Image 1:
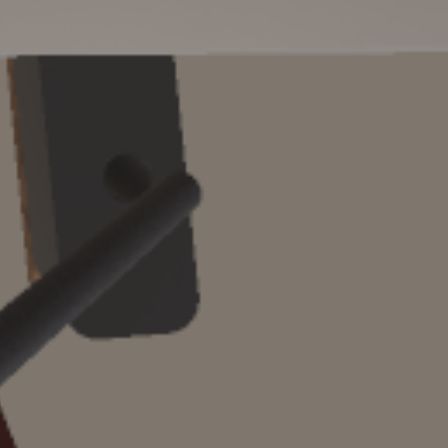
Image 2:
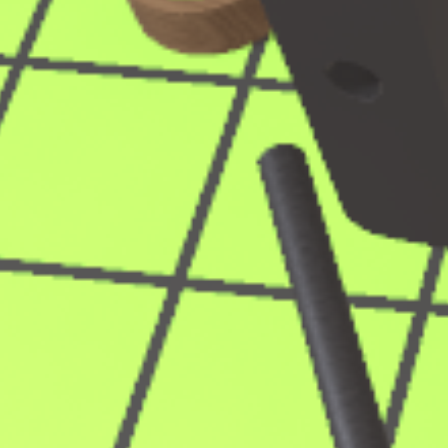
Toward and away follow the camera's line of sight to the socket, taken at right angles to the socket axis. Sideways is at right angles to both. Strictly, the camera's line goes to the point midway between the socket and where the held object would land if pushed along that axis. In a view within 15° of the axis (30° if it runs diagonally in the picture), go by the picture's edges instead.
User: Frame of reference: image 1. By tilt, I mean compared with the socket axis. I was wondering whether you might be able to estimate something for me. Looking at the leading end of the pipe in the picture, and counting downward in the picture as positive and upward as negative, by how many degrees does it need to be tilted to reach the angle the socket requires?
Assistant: +4.8°

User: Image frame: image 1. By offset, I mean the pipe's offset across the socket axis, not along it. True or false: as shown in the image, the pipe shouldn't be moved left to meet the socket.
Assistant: False

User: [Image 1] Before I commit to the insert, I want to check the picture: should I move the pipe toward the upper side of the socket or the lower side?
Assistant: Move it toward the lower side in the picture.

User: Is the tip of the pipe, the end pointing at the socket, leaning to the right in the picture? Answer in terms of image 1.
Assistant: Yes

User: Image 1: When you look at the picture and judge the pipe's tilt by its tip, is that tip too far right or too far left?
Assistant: The tip is too far right.
